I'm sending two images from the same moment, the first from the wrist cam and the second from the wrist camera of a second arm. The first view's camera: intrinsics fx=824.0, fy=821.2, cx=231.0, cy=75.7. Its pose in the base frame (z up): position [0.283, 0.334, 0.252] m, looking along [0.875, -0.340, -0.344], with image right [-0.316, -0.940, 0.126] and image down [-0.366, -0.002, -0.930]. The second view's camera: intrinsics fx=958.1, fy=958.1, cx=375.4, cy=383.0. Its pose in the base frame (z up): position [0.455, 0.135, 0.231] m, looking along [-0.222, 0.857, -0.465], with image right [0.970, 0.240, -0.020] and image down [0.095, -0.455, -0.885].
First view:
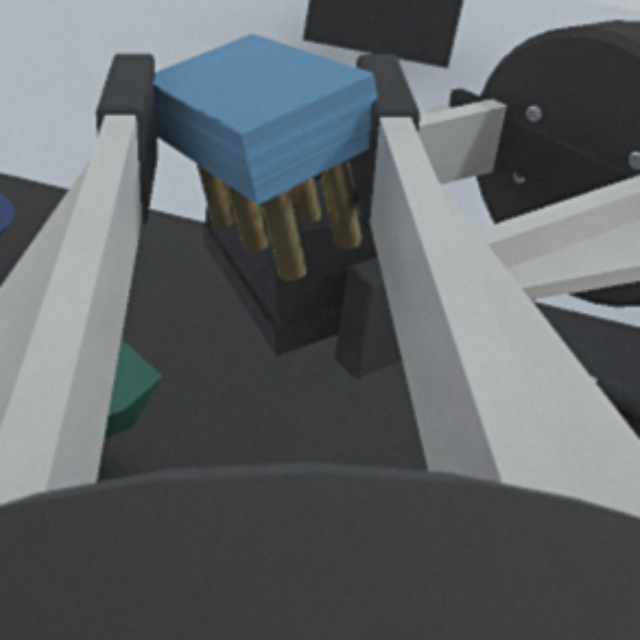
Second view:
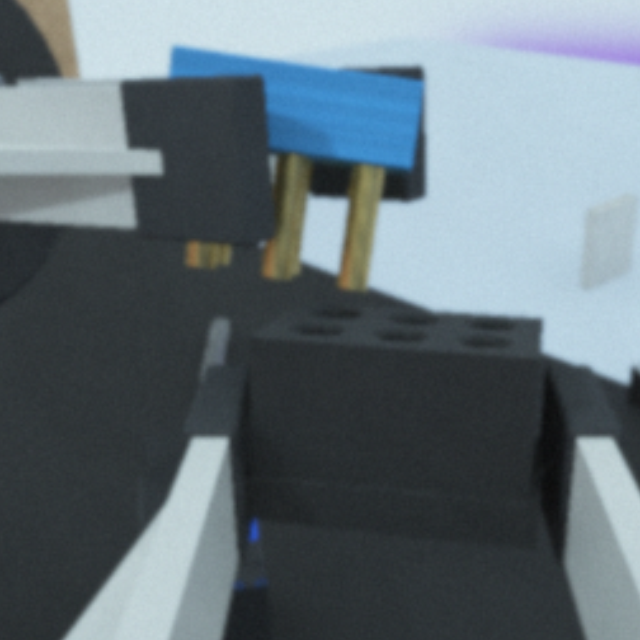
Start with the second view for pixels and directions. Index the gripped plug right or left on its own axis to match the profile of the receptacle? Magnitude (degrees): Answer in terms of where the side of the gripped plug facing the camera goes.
9 degrees left
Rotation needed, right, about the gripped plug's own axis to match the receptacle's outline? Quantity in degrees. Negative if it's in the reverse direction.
-9
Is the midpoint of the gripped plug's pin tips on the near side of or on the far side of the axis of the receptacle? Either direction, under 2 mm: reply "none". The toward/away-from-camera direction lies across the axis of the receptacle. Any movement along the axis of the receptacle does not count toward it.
far side
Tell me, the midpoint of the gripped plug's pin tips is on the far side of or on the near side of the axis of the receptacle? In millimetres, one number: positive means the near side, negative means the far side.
-17.6
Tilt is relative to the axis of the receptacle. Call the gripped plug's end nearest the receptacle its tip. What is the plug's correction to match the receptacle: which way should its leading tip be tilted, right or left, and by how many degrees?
Right, 7 degrees
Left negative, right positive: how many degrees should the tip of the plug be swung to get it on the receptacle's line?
7°
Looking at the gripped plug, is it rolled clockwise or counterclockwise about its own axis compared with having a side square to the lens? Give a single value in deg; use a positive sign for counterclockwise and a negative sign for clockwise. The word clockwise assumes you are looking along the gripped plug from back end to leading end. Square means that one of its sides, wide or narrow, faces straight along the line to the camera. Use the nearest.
-6
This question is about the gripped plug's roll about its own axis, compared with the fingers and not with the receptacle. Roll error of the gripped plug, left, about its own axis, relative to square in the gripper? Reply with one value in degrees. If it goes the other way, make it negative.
-31
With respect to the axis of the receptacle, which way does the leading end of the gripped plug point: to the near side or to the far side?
near side
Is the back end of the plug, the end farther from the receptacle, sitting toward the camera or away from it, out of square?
Away from it
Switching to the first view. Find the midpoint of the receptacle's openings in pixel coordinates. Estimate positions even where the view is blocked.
(293, 176)
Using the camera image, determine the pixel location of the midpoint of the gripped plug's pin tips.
(282, 230)
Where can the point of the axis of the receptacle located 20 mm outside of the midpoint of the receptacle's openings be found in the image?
(288, 92)
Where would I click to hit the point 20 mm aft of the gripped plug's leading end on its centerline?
(261, 135)
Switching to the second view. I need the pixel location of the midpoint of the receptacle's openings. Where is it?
(406, 326)
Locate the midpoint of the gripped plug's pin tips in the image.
(280, 274)
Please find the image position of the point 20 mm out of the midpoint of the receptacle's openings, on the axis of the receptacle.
(412, 189)
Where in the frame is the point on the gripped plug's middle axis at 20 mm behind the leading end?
(296, 149)
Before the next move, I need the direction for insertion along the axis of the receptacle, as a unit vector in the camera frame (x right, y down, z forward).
[-0.03, 0.96, 0.27]
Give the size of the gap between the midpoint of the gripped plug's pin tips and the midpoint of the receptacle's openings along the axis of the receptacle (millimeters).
4.5
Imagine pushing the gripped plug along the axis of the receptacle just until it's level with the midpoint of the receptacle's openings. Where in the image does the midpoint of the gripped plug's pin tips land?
(280, 301)
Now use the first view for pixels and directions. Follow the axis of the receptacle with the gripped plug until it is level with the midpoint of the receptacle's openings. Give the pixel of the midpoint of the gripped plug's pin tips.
(284, 250)
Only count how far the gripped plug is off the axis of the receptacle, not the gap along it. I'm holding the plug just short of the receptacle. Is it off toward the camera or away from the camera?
It's off toward the camera.
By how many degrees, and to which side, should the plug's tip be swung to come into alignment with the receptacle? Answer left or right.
8 degrees, left
